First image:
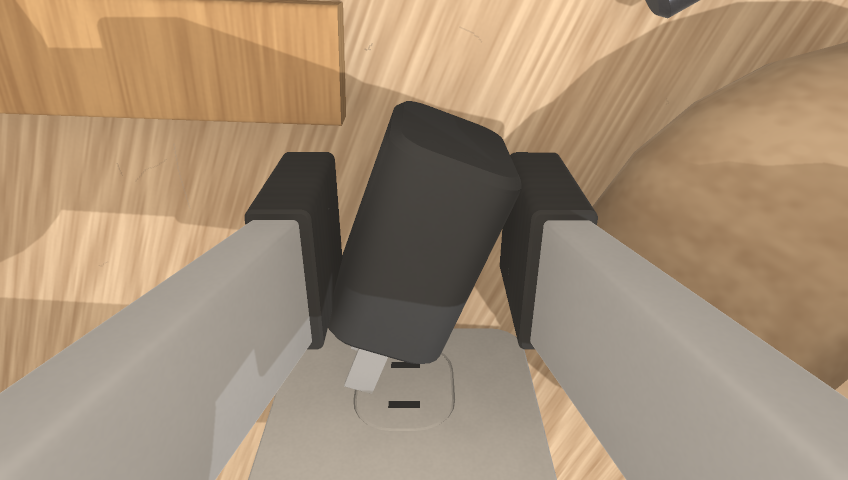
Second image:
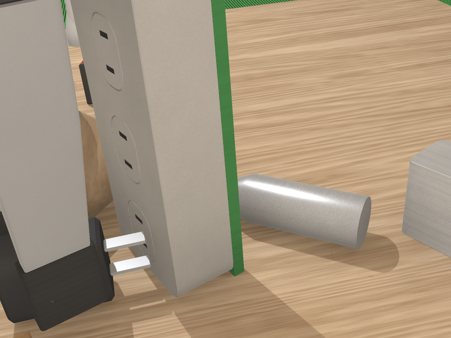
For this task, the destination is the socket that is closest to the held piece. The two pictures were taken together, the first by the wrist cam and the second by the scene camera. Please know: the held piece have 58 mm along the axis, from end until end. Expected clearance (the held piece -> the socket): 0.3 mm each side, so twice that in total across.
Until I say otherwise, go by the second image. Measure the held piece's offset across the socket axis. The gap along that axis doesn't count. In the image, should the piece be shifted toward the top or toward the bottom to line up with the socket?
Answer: Toward the top
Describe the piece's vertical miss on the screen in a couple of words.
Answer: Too far down
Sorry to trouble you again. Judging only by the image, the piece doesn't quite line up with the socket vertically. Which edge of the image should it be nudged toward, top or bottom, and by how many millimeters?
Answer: Top, 8 mm
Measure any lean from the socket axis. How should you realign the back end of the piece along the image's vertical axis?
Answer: Tilt it down
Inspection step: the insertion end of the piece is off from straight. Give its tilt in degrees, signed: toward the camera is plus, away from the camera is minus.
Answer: 16.7°
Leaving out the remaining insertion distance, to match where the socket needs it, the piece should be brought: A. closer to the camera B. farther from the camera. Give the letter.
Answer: B
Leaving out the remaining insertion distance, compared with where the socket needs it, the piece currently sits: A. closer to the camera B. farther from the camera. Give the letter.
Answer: A
